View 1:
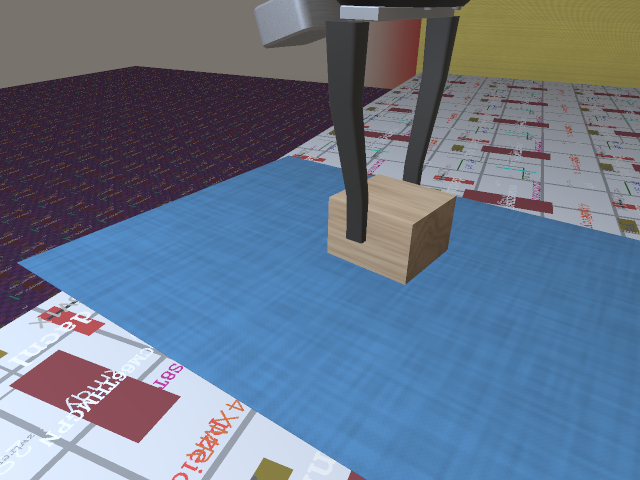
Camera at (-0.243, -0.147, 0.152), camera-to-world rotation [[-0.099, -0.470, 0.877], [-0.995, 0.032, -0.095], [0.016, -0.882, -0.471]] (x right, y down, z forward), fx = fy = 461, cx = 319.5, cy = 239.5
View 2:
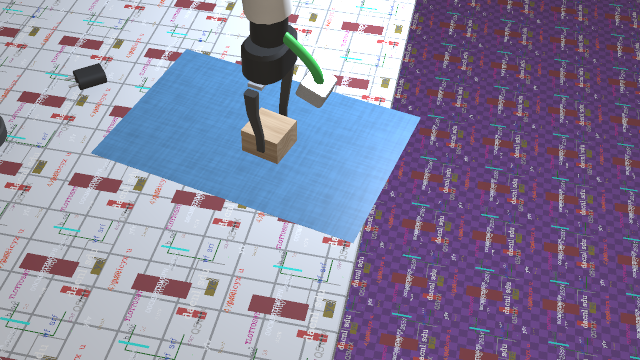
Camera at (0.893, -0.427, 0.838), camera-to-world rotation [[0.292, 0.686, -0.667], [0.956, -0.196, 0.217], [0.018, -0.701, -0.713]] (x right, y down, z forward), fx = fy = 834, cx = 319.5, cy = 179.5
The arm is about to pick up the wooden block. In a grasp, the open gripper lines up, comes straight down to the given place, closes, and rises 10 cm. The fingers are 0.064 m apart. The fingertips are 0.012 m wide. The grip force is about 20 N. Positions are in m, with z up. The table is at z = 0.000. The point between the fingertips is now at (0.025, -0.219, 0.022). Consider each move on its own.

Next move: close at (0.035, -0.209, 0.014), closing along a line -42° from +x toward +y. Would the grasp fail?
No

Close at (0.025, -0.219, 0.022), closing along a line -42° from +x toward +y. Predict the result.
It's held firmly, and lifts cleanly.

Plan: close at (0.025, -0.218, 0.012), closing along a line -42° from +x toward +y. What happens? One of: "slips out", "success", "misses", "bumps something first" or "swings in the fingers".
success

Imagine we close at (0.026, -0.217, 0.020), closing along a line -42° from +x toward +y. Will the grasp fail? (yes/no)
no
